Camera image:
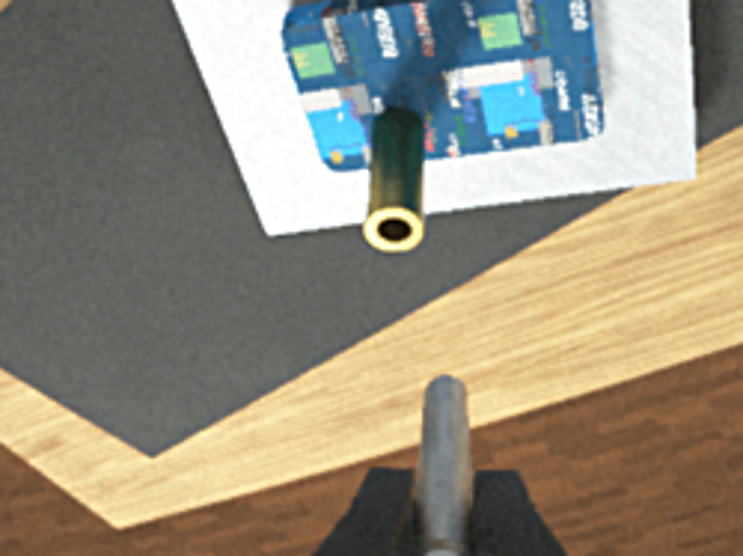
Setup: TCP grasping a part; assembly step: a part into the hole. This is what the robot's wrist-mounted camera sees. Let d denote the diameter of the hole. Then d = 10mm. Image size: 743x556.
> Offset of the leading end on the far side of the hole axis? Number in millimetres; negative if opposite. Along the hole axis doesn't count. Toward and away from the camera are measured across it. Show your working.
Leading end at [445, 393], hole at [394, 230]
Gap along the axis ≈ 80.5 mm
Pushed straight in, it lands at [446, 150]
Its miss has a component of 81.1 px nearer to the camera
Scale that way ≈ 2.72 px/mm
Offset = 81.1 / 2.72 = 29.8 mm
Final answer: -29.8
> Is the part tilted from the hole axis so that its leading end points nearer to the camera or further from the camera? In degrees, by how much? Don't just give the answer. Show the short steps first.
If it were straight, the part would be seen about 52° from end-on
It's seen about 19° from end-on
Its back end leans 52 - 19 = 33° nearer to the camera, so its leading end points further from the camera
Final answer: 33° further
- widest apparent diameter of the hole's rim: 35 px
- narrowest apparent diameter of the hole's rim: 25 px
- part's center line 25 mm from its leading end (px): [445, 435]
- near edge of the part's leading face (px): [446, 378]
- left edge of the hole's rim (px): [376, 229]
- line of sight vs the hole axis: 44°
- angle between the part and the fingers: 0°
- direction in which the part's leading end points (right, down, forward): [0.10, -0.25, 0.96]
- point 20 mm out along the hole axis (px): [391, 281]
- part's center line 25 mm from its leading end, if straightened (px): [444, 493]
